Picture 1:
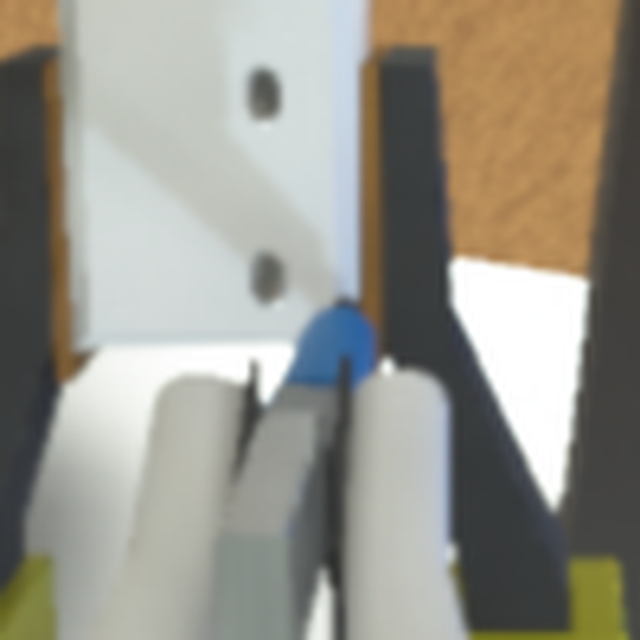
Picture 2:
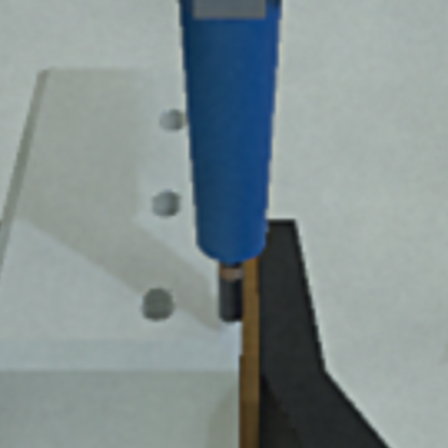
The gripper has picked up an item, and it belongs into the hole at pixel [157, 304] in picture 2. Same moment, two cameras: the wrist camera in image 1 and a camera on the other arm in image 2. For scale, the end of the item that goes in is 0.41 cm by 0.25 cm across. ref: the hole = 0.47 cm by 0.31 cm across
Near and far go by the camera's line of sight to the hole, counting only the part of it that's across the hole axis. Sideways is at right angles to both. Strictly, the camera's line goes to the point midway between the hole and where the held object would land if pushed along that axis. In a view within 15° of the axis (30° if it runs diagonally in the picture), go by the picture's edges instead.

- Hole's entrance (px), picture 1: (267, 278)
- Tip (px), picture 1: (346, 317)
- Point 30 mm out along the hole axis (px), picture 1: (222, 374)
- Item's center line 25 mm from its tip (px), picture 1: (320, 401)
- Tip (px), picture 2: (230, 309)
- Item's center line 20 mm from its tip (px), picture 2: (230, 129)
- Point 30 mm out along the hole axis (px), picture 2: (142, 24)
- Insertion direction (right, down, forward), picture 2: [-0.02, 0.76, 0.65]
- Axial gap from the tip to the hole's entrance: 2 mm
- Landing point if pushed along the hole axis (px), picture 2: (230, 325)
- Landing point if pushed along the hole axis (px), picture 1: (347, 311)
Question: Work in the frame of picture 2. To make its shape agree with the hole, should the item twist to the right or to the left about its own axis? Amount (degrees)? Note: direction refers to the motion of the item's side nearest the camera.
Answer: Hard to tell from this view: somewhere between 8° left and 20° right. I'd look again from closer, or from another side.
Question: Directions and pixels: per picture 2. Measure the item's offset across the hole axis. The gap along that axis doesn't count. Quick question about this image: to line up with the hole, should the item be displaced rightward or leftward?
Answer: It should be displaced leftward.
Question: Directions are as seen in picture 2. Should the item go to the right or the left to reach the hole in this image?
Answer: The left
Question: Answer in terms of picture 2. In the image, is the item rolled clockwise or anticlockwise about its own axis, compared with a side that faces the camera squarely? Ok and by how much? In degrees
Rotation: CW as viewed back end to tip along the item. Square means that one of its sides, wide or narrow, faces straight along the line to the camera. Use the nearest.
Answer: Hard to tell from this view: probably between 25° clockwise and 3° anticlockwise. I'd look again from closer, or from another side.
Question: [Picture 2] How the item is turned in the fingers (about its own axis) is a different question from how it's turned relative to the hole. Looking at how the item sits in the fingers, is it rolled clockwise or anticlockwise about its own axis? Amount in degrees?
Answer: Hard to tell from this view: probably between 19° clockwise and 9° anticlockwise. A closer look or another angle would help.
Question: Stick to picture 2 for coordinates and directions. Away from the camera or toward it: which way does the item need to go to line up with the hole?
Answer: away
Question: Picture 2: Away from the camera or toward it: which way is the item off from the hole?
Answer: toward
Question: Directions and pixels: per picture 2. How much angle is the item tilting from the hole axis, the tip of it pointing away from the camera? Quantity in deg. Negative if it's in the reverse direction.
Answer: 0
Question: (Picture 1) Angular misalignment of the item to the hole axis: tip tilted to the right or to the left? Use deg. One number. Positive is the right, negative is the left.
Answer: 0
